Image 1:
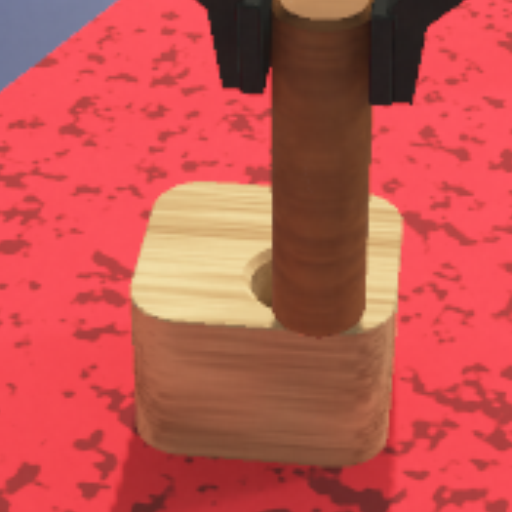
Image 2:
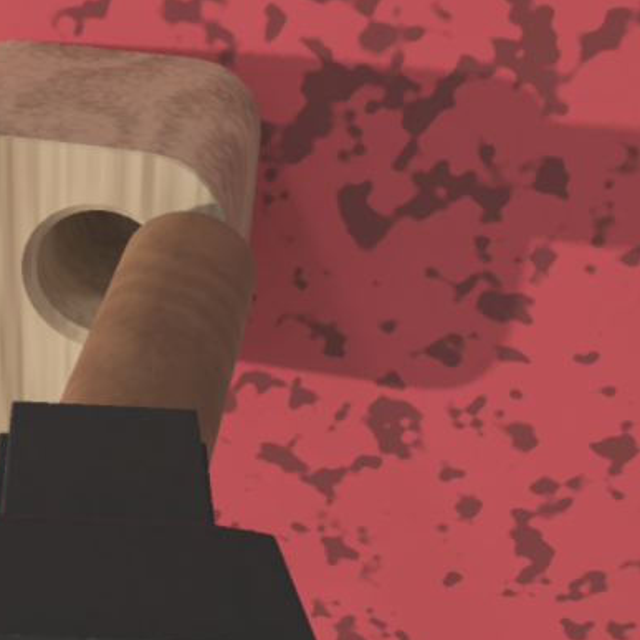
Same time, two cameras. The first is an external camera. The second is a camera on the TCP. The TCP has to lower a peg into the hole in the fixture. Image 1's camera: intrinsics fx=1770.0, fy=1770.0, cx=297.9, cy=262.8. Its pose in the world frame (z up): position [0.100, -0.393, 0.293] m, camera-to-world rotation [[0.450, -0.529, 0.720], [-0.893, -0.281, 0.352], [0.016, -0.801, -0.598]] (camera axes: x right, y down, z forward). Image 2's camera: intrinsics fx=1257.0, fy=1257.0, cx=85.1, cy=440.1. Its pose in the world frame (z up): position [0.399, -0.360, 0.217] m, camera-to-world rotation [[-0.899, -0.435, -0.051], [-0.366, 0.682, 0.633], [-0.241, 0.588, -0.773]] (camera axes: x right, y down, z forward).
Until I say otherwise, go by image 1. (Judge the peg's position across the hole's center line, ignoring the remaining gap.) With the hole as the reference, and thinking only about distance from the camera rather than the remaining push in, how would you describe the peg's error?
Closer to the camera than the target
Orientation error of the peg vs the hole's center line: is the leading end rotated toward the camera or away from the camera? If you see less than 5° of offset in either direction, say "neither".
neither
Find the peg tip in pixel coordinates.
[318, 312]
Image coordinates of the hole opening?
[299, 277]
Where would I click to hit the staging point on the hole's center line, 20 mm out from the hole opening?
[301, 207]
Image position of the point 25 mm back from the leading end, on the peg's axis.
[319, 223]
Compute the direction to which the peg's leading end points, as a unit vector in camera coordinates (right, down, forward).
[-0.01, 0.80, 0.61]
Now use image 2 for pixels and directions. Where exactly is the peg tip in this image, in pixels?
[190, 267]
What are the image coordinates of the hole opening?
[100, 279]
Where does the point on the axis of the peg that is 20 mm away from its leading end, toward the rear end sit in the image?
[168, 334]
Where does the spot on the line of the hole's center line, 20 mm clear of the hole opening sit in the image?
[70, 344]
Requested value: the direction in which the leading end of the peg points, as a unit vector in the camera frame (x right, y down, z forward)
[0.23, -0.59, 0.77]
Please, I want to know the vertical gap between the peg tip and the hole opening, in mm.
2
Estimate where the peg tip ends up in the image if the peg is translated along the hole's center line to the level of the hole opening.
[192, 261]
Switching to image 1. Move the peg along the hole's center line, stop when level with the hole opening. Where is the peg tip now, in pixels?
[317, 318]
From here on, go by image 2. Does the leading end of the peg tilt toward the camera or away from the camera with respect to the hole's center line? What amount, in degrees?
0°
